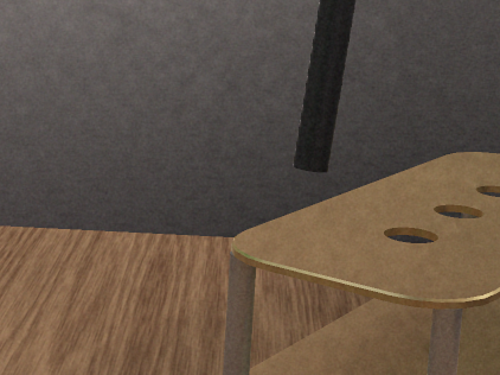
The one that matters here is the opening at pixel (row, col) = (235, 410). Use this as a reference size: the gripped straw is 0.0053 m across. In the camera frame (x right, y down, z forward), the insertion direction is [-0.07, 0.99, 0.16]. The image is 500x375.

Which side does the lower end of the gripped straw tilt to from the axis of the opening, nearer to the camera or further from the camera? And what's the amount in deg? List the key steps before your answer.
If it were straight, the gripped straw would be seen about 77° from end-on
It's seen about 82° from end-on
Its upper end leans 82 - 77 = 5° further from the camera, so its lower end points nearer to the camera
So: 5° nearer
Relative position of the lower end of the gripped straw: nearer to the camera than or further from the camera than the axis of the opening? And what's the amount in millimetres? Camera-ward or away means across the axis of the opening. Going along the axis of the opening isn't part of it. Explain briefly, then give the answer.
Lower end at (310, 168), opening at (410, 235)
Gap along the axis ≈ 23.8 mm
Pushed straight in, it lands at (299, 322)
Its miss has a component of 95.3 px nearer to the camera
Scale that way ≈ 1.81 px/mm
Offset = 95.3 / 1.81 = 52.7 mm
So: 52.7 mm nearer
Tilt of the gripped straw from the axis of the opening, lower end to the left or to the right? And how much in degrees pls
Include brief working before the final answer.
Lower end at (310, 168)
20 mm back along its center line: (332, 34)
If it were straight, that would be at (319, 34)
The difference has a component of 11.8 px to the right
At about 6.86 px/mm, that's 11.8 / 6.86 = 1.7 mm
Its upper end leans asin(1.7 / 20) = 5° that way, so its lower end points to the left
So: 5° left
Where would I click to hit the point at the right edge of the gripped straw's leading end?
(327, 171)
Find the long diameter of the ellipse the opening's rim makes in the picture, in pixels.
55
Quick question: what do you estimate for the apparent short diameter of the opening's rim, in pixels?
15
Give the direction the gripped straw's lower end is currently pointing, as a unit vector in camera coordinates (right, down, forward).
[-0.16, 0.98, 0.07]
